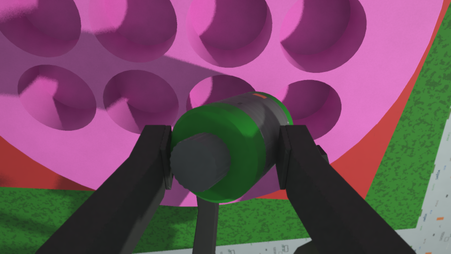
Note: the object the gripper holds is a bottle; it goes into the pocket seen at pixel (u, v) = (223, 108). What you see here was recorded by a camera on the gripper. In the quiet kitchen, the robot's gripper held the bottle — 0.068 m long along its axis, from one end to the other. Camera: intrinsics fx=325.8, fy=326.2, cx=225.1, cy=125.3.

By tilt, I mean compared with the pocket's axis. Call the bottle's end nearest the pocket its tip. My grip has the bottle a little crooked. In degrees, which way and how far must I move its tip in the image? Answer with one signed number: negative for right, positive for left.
24.9°
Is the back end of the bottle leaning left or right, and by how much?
Left, 24.9°
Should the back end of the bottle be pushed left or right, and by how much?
Right, 24.9°
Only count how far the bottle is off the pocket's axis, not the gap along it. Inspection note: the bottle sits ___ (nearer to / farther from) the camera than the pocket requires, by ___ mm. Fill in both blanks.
Farther from, 4 mm
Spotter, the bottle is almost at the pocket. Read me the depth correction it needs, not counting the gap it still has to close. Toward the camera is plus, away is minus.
+4 mm
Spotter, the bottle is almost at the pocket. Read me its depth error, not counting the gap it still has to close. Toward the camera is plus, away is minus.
-4 mm
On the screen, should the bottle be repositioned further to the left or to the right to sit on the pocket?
It should be repositioned further to the left.
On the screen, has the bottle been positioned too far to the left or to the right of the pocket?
It has been positioned too far to the right.
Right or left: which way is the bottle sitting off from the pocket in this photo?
right
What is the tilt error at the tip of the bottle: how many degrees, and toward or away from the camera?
23.4° away from the camera
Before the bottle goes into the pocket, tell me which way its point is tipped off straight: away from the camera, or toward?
Away
